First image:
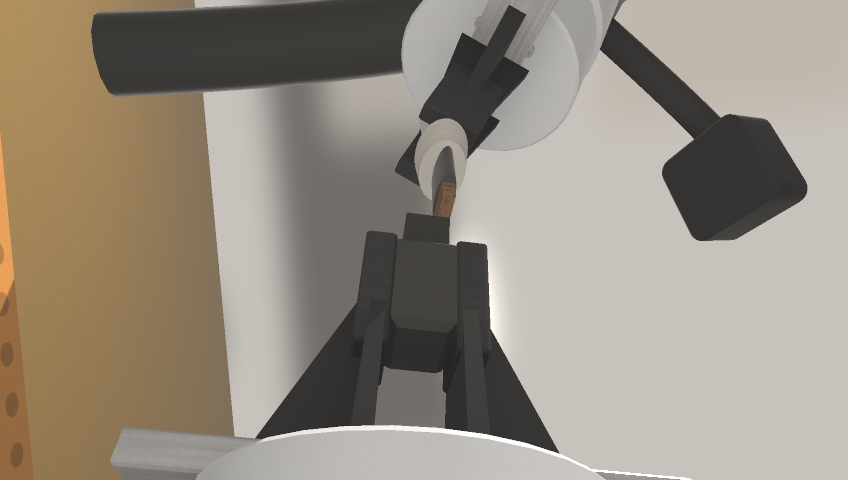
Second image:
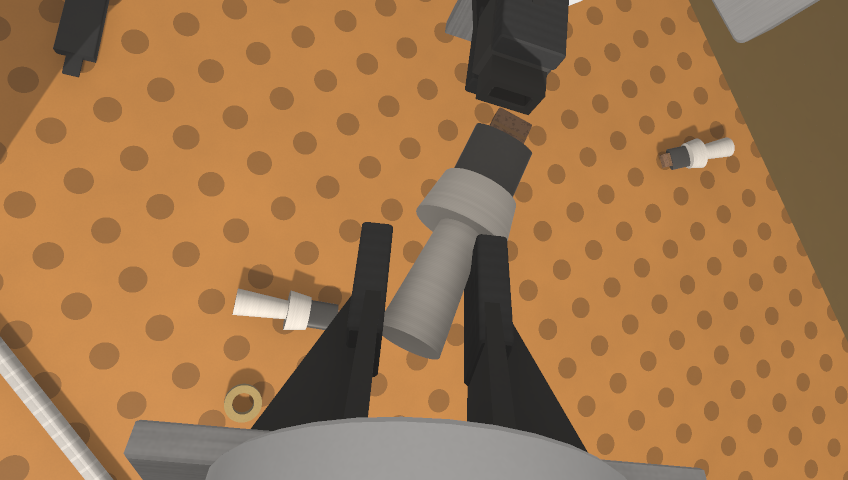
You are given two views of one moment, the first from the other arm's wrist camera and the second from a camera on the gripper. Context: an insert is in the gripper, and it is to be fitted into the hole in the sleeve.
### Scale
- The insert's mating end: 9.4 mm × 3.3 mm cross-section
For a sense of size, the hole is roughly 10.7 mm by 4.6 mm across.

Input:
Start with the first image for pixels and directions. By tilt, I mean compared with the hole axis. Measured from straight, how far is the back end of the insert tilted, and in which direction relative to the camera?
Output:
17°, away from the camera
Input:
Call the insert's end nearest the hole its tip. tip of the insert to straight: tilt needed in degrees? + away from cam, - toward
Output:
+17°
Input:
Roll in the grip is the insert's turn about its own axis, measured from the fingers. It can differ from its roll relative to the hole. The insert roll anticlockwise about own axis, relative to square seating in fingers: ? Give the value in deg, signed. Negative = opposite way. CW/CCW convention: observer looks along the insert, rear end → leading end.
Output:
-9
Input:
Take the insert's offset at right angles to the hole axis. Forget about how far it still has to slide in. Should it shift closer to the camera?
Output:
Yes
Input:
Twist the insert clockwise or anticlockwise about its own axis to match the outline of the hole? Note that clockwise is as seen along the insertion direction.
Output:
Clockwise
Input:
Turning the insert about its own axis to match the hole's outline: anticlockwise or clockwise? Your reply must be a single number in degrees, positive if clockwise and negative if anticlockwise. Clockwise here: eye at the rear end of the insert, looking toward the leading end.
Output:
4
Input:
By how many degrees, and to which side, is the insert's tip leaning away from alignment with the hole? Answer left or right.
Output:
2 degrees, right
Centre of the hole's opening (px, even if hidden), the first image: (423, 238)
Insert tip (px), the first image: (445, 212)
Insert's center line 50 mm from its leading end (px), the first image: (439, 136)
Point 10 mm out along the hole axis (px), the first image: (425, 207)
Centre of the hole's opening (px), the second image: (509, 97)
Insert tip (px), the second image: (513, 119)
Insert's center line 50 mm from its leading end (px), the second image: (434, 286)
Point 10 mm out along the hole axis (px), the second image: (506, 129)
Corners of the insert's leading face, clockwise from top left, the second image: (500, 107), (531, 124), (526, 130), (496, 113)
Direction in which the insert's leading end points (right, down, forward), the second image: [0.41, -0.81, 0.41]
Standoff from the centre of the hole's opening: 10 mm
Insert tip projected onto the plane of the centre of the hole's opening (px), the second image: (516, 87)
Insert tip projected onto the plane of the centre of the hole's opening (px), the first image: (444, 242)
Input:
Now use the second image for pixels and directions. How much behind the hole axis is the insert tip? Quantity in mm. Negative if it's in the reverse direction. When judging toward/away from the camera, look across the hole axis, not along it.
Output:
-5
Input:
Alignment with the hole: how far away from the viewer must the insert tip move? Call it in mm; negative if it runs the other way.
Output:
5
